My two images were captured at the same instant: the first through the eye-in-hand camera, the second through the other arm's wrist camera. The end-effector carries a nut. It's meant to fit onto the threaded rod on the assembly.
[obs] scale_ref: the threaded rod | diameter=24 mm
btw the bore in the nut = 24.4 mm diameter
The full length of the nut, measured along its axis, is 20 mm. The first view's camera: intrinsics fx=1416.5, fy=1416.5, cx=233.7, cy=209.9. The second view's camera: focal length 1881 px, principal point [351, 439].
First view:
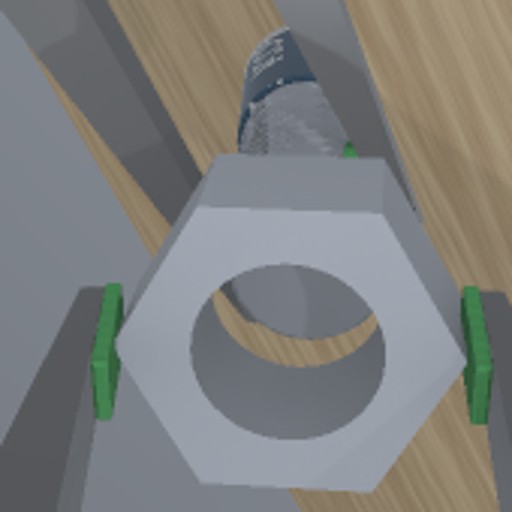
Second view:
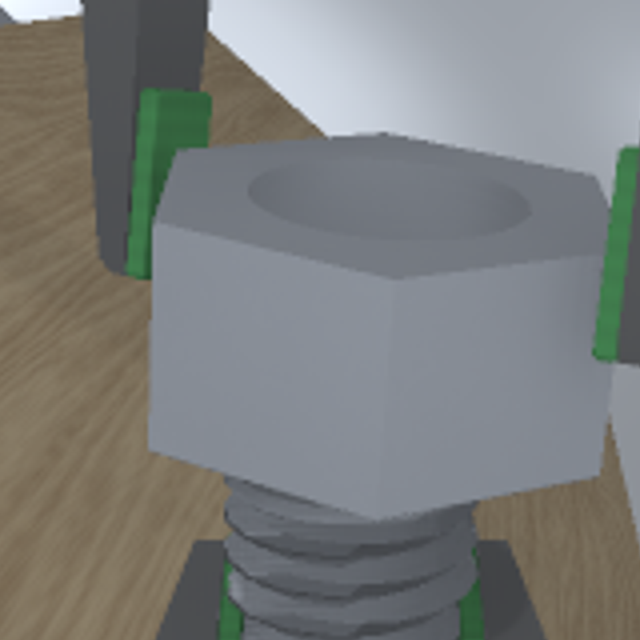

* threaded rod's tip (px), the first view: [310, 267]
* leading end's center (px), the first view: [298, 287]
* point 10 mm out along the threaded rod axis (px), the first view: [311, 296]
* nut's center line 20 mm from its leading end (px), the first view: [287, 352]
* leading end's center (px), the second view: [373, 415]
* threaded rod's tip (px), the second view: [350, 459]
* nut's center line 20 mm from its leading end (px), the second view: [388, 201]
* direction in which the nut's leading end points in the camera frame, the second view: [-0.06, 0.91, 0.40]
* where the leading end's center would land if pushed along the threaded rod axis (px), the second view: [373, 458]
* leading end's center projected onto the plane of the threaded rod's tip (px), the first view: [298, 275]
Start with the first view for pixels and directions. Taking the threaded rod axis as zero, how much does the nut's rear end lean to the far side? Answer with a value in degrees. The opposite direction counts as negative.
0
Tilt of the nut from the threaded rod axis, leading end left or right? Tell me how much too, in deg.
right, 4 degrees
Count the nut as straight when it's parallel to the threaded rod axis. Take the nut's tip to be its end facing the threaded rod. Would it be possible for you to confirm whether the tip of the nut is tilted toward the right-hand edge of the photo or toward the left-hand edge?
It is tilted toward the right-hand edge.
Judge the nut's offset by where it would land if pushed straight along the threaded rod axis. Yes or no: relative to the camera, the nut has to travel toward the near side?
Yes
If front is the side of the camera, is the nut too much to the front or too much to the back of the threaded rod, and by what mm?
Too much to the back, 1 mm.
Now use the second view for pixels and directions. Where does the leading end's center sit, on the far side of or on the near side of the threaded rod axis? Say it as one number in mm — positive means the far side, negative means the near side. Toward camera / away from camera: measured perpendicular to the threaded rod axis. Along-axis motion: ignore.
0
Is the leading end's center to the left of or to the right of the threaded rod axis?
right
